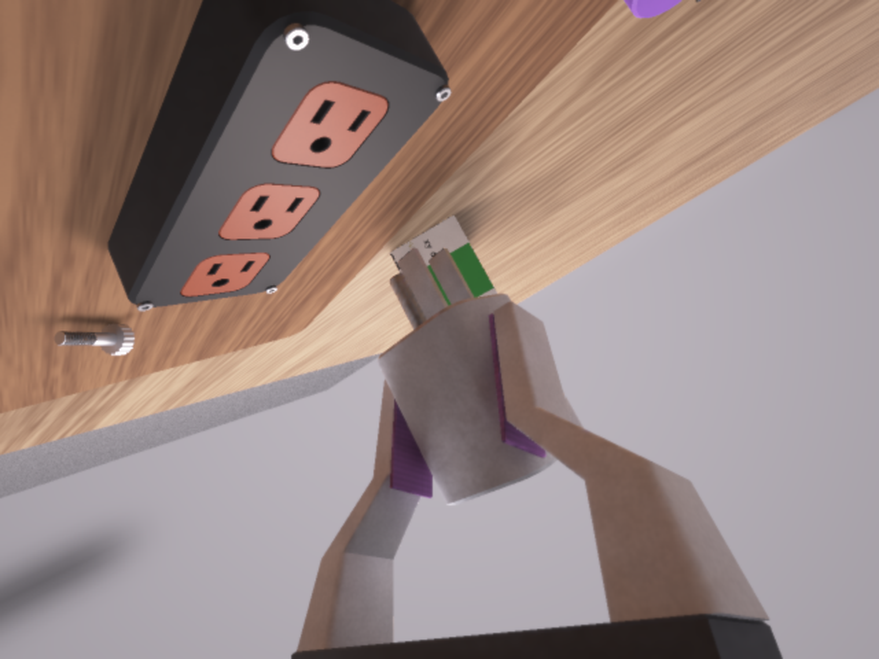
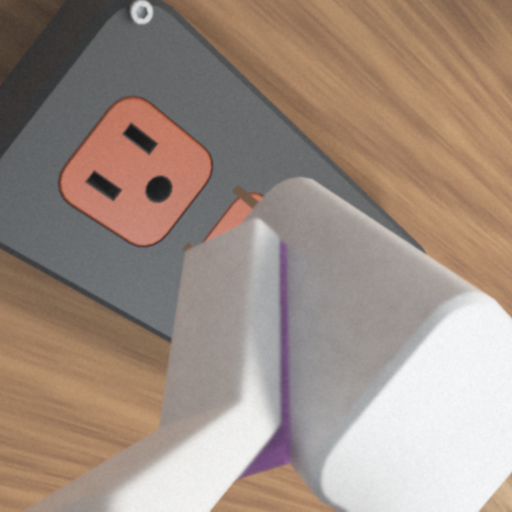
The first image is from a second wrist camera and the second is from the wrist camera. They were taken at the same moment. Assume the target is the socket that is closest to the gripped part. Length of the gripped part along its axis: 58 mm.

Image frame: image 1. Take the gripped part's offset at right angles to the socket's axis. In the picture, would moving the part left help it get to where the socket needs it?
Yes

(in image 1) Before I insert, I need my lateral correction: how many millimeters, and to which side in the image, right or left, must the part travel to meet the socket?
1.8 mm, left

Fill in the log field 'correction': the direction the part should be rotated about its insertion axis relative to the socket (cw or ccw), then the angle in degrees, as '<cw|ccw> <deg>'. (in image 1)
ccw 2.3

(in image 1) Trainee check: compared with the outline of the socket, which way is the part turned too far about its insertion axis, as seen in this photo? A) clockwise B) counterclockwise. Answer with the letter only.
A

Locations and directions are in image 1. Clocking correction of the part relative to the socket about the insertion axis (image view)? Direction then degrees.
CCW 2.3 deg

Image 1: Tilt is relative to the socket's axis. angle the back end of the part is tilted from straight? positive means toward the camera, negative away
+2.2°

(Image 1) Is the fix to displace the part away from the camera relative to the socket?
No
